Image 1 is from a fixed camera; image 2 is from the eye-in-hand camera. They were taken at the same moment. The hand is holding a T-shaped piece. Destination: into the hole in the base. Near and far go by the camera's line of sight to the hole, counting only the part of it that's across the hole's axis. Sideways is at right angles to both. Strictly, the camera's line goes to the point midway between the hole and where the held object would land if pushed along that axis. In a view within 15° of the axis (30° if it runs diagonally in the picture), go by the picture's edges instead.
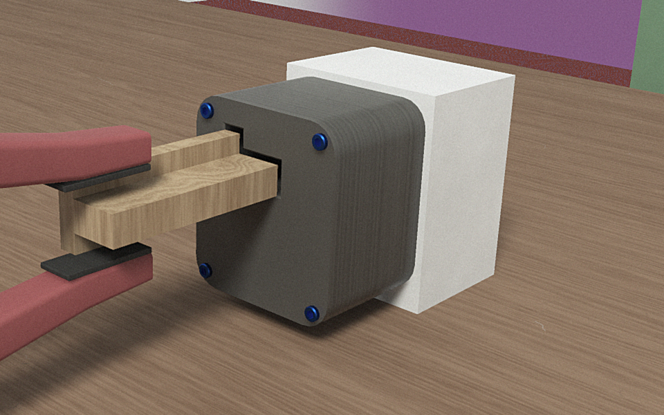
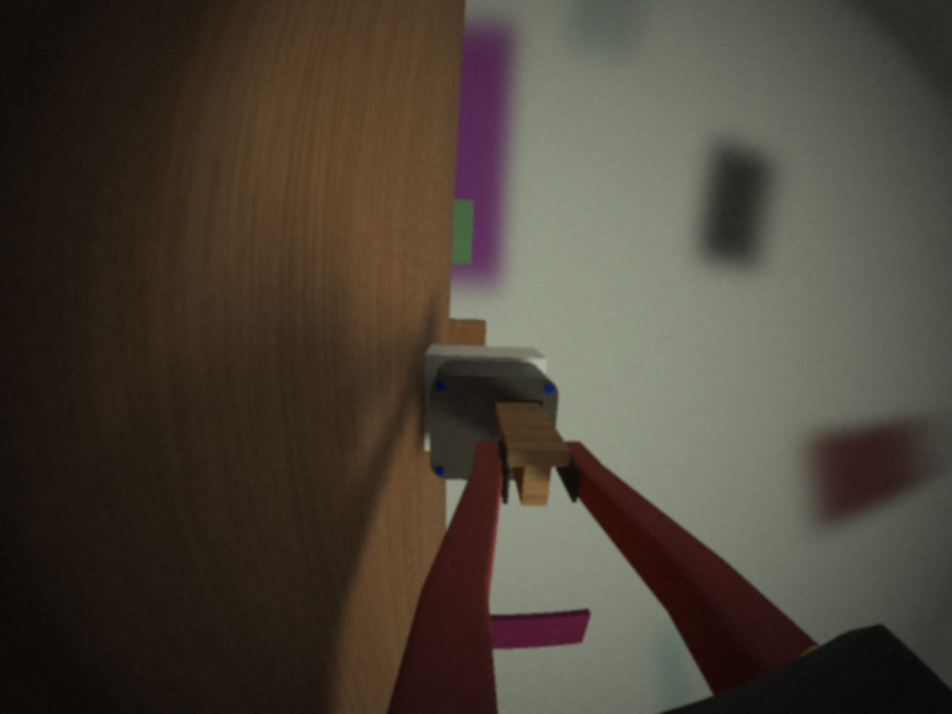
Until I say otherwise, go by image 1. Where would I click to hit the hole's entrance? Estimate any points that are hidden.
(251, 169)
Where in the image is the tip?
(250, 172)
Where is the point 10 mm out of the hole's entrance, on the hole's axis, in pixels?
(228, 176)
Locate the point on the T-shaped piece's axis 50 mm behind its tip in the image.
(125, 208)
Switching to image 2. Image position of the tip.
(516, 423)
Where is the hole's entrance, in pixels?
(517, 423)
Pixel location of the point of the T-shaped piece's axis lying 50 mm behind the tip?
(531, 463)
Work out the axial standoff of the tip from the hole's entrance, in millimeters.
0.2 mm
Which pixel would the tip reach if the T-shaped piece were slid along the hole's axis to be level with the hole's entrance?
(515, 423)
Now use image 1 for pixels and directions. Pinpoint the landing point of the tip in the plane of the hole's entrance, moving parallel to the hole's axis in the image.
(250, 172)
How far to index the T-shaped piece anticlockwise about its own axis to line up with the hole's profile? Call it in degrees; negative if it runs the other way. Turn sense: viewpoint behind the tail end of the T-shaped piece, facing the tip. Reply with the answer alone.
0
